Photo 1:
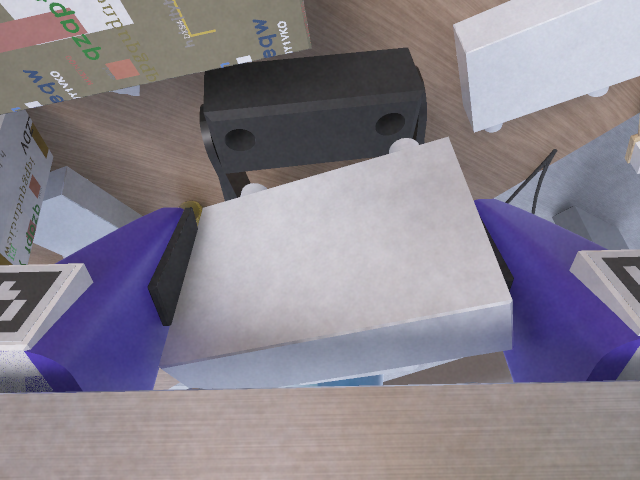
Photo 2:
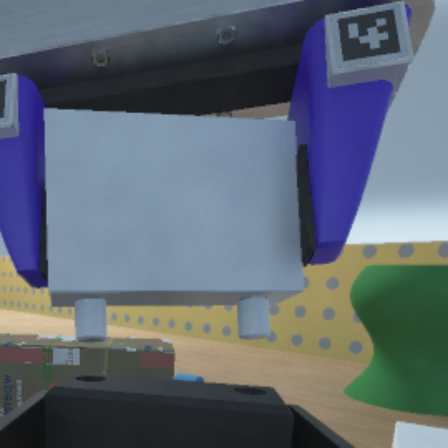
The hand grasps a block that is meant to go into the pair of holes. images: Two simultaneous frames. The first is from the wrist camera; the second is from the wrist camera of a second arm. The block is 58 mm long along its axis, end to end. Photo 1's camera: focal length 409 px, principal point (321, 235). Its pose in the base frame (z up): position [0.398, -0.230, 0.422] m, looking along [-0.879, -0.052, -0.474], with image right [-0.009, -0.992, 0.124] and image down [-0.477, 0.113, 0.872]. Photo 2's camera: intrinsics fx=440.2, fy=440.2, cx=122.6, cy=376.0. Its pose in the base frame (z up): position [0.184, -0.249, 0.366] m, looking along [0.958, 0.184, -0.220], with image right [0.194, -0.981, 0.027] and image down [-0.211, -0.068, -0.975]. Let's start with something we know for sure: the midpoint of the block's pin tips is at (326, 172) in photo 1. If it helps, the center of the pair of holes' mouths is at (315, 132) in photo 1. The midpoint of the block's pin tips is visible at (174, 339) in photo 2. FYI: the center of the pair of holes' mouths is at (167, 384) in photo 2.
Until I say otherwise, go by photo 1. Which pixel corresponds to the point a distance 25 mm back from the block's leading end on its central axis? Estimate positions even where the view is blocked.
(328, 235)

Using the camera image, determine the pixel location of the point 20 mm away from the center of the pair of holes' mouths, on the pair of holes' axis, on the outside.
(324, 185)

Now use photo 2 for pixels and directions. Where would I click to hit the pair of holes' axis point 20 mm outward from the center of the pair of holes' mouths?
(172, 313)

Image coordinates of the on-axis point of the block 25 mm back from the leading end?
(171, 248)

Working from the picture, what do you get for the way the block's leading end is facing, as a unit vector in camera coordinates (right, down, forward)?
[0.03, 1.00, -0.05]

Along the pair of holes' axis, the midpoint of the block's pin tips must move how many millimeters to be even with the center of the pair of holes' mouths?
13 mm

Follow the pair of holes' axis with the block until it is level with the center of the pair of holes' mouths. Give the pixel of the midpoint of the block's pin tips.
(171, 386)

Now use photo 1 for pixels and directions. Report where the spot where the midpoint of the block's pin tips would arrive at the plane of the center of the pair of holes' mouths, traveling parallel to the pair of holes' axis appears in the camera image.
(320, 138)

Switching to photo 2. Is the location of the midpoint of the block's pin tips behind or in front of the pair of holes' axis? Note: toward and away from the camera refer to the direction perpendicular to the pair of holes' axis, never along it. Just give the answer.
In front

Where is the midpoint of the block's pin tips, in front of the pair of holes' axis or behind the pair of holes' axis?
In front

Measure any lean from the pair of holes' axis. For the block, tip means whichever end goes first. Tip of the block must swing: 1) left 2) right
1

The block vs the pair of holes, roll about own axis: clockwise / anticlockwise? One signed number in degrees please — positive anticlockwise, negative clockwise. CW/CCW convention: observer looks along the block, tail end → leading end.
18

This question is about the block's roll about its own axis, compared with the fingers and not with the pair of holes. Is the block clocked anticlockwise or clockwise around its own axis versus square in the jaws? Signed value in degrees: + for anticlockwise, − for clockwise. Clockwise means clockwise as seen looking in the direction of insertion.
18

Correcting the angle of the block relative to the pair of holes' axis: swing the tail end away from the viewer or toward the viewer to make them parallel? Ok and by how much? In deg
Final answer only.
13° toward

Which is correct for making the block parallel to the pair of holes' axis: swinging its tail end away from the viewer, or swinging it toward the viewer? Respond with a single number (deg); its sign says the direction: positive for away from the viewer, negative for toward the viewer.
-13

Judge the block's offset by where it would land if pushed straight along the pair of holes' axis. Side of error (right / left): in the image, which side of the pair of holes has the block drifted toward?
Right

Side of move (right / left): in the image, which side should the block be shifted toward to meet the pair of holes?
Left

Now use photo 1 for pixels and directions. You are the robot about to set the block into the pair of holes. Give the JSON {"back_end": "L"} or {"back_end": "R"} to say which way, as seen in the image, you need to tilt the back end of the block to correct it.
{"back_end": "R"}
